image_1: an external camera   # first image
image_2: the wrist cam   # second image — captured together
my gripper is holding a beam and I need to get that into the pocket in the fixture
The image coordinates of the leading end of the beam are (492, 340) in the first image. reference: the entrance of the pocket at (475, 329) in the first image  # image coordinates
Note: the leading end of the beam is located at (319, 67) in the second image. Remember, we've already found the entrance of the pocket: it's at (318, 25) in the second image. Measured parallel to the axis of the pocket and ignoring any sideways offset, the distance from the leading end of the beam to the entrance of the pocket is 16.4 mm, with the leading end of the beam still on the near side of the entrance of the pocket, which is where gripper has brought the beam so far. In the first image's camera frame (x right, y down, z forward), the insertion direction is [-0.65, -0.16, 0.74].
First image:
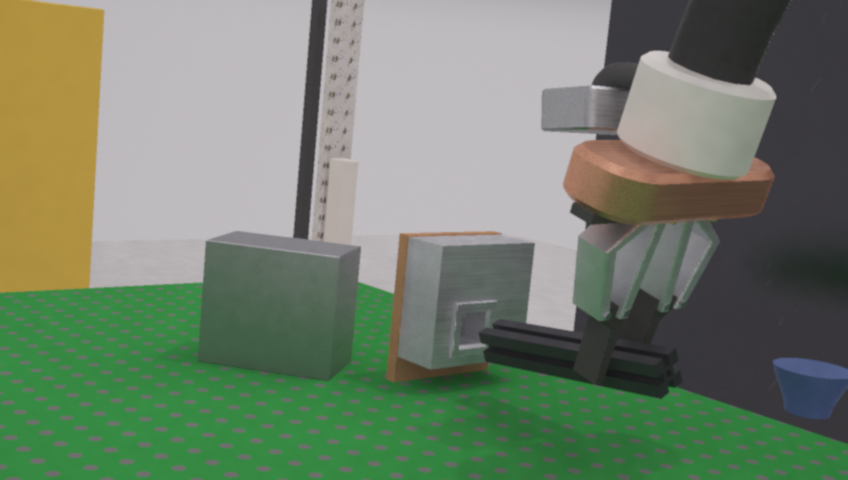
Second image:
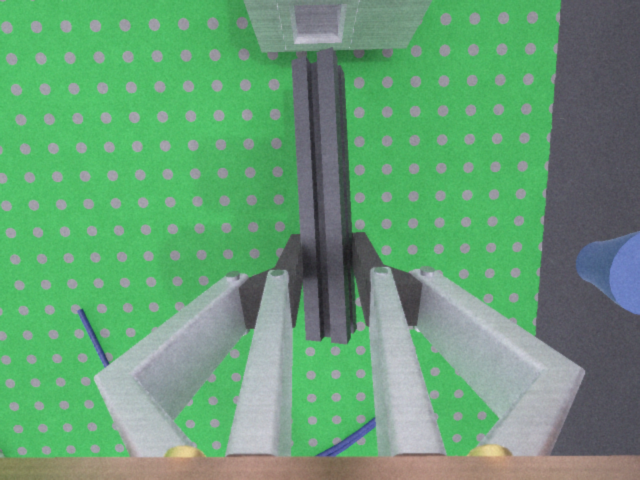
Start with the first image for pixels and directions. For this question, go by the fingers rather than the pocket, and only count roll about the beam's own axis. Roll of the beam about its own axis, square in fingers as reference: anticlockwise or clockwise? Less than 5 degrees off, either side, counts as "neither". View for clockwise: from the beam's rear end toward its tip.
Anticlockwise

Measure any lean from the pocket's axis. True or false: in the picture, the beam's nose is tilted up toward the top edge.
False

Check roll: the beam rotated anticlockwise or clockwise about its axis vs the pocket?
Anticlockwise
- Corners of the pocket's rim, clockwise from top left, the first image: (464, 314), (488, 312), (485, 343), (461, 346)
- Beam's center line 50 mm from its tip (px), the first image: (554, 351)
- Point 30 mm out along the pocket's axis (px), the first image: (508, 340)
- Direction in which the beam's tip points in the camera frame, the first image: [-0.67, -0.06, 0.74]
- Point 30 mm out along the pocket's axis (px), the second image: (320, 94)
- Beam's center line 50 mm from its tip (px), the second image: (324, 170)
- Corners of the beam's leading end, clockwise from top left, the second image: (291, 60), (332, 46), (344, 73), (308, 84)
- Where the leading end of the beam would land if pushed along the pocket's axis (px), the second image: (318, 30)
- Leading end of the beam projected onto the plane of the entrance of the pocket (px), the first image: (474, 333)

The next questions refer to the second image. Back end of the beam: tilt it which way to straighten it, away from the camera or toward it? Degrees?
Away from the camera, 6°

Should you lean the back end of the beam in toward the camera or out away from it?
away
